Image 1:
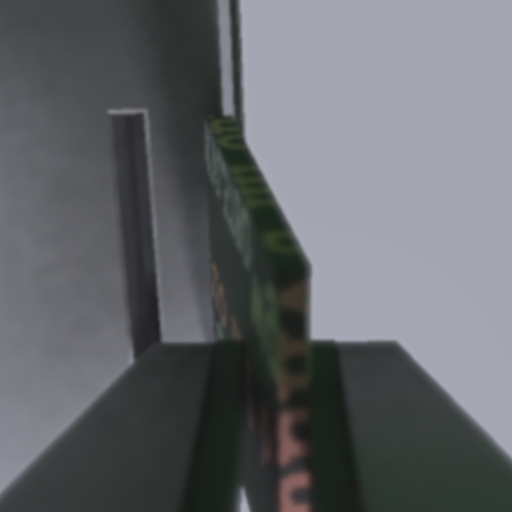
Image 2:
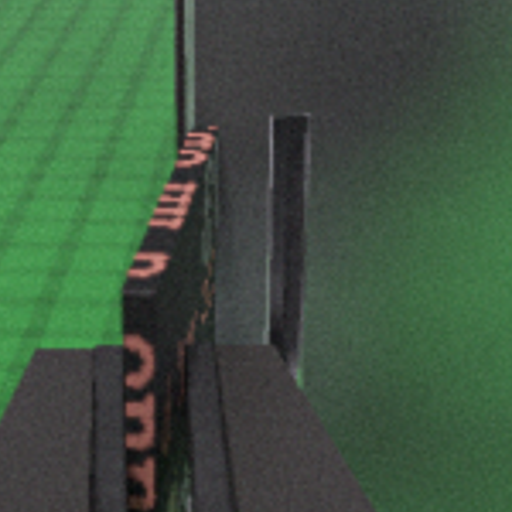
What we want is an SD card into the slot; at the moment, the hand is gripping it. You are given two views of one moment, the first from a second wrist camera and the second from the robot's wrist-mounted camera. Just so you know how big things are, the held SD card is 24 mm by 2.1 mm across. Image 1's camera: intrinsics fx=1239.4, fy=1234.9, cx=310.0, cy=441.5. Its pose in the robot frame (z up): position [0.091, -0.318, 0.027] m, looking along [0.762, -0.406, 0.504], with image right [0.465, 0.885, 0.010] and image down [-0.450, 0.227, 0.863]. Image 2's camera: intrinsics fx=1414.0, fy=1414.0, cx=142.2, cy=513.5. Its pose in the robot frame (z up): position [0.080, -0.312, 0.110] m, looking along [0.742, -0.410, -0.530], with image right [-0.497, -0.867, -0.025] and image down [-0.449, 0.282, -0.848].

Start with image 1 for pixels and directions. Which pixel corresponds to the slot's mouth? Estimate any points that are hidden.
(139, 261)
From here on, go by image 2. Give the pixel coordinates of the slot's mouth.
(286, 266)
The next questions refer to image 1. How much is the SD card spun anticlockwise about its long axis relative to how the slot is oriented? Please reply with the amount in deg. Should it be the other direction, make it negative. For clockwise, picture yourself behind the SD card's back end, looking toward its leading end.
-0.7
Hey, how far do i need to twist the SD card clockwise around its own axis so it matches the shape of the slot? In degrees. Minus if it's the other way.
-0.7
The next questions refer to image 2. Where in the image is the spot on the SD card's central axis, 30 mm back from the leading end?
(145, 452)
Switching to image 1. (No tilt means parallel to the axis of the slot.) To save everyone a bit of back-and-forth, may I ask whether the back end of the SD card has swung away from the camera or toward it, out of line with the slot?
Toward
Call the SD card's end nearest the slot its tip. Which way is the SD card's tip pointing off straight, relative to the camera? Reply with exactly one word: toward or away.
away
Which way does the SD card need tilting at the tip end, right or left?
Right
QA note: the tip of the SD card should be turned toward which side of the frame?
Right
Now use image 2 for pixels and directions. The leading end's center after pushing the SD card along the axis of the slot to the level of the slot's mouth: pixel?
(202, 270)
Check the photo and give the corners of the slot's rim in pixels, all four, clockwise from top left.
(274, 118), (307, 117), (297, 398), (267, 399)
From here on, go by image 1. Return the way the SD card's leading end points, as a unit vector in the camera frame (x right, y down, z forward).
[-0.19, -0.49, 0.85]
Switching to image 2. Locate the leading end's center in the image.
(203, 272)
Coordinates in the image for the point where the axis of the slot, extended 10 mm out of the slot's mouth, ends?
(299, 316)
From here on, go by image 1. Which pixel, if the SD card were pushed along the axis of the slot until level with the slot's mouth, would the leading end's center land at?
(222, 258)
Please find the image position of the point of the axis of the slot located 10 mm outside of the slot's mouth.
(126, 311)
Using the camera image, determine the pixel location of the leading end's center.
(222, 259)
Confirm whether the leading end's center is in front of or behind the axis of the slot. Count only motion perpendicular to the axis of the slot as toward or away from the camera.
in front
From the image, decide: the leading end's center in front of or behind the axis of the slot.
in front
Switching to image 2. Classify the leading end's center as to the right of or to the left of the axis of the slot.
left
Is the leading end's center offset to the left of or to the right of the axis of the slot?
left
